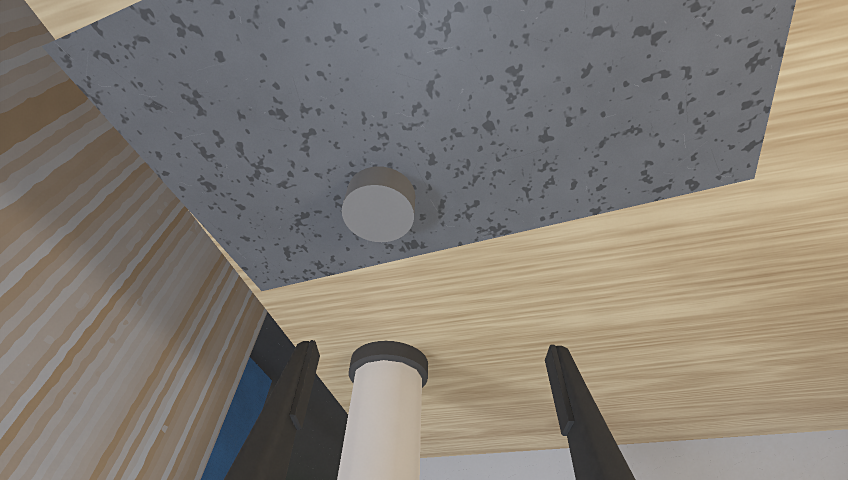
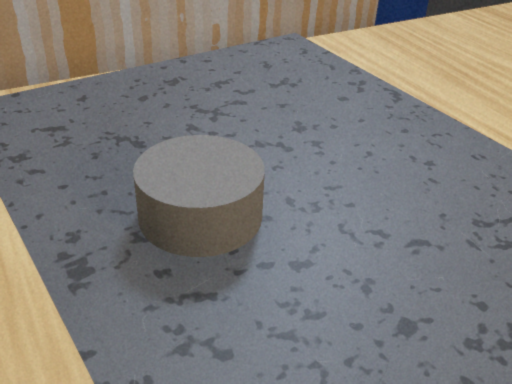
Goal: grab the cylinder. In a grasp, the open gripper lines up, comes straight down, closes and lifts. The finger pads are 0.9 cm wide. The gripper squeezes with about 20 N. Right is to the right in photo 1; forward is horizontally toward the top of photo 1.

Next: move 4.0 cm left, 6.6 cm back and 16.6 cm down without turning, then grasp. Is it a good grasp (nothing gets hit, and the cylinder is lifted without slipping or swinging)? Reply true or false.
true

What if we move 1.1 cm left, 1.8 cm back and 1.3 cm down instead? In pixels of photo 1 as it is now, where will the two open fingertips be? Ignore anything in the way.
(304, 344) and (502, 348)

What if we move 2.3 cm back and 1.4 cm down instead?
(335, 350) and (528, 353)

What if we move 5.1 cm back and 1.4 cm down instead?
(344, 385) and (517, 389)

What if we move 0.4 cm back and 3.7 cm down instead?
(339, 277) and (526, 280)

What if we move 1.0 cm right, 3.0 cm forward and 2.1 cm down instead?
(346, 243) and (583, 246)

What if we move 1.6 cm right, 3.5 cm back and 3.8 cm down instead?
(382, 320) and (549, 322)

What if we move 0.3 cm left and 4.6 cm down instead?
(335, 255) and (517, 257)

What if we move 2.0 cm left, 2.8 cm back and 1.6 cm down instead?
(291, 353) and (477, 357)
